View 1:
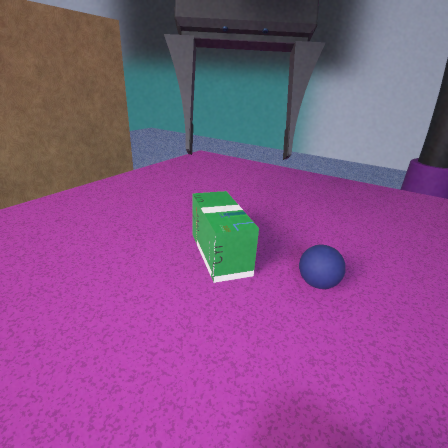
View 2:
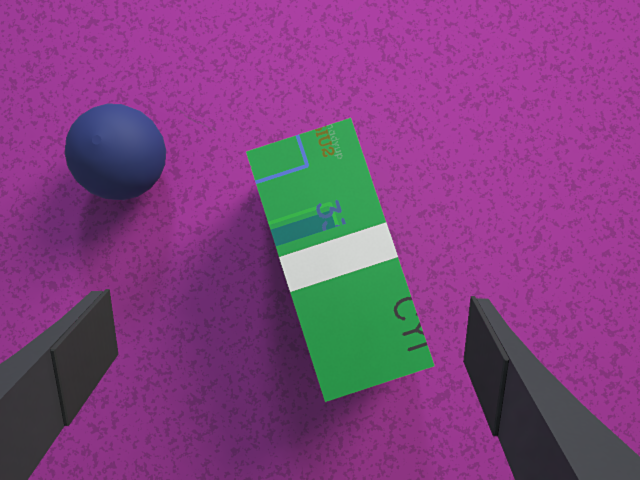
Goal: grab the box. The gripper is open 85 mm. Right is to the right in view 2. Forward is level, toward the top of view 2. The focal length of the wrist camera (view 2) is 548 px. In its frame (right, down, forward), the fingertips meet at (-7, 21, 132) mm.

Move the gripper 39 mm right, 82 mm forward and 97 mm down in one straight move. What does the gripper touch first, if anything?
The box

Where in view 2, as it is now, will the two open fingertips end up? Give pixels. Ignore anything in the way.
(298, 117) and (497, 119)

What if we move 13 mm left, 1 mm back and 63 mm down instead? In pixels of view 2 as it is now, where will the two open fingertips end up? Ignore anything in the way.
(147, 314) and (385, 319)

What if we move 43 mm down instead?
(166, 313) and (433, 319)

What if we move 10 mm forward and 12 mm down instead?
(133, 283) and (454, 289)
